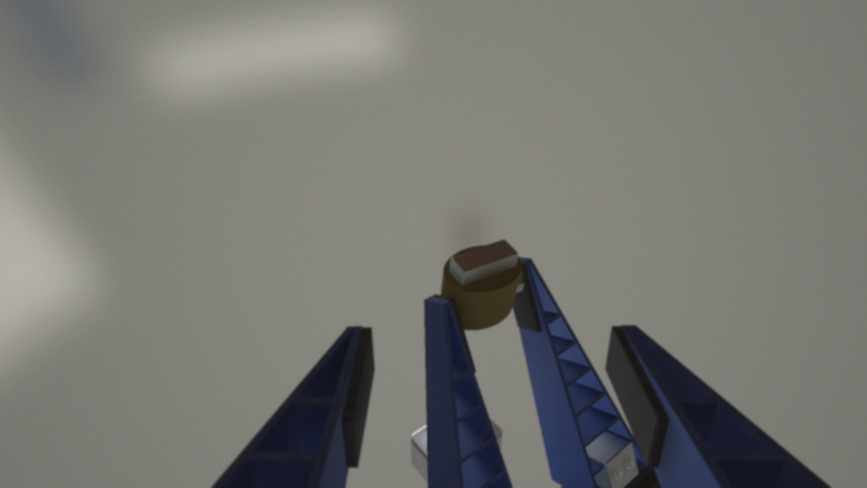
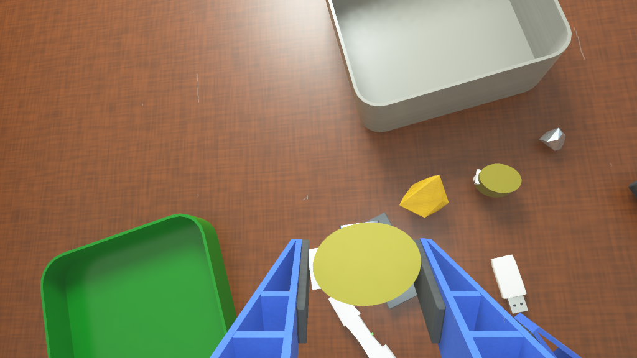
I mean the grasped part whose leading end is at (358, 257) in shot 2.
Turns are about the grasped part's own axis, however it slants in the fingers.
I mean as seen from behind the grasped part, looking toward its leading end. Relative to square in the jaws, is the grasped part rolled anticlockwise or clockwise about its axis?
anticlockwise
